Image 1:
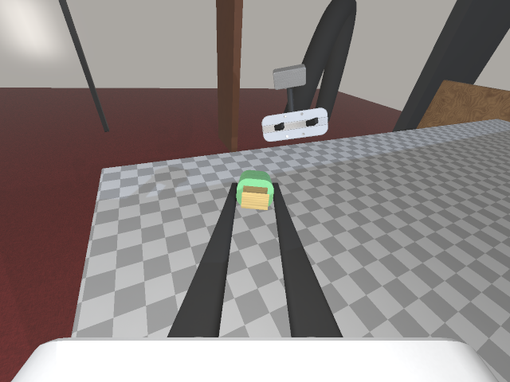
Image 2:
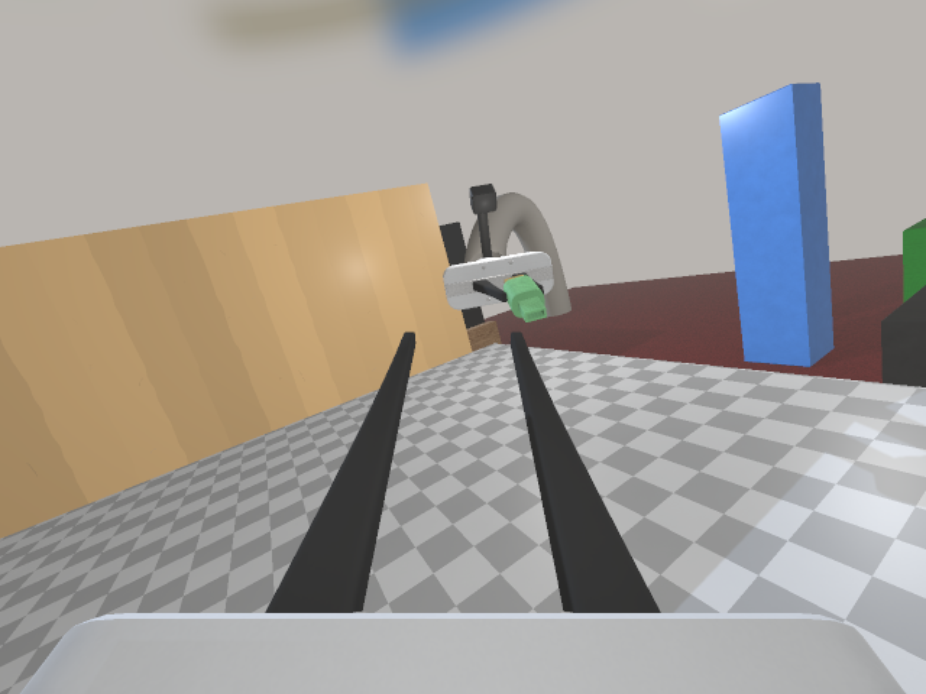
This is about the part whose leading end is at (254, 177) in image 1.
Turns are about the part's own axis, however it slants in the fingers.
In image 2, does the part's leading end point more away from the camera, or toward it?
Toward
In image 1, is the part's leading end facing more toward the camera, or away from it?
Away
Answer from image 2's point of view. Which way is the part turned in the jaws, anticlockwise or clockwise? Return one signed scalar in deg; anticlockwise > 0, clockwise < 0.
5
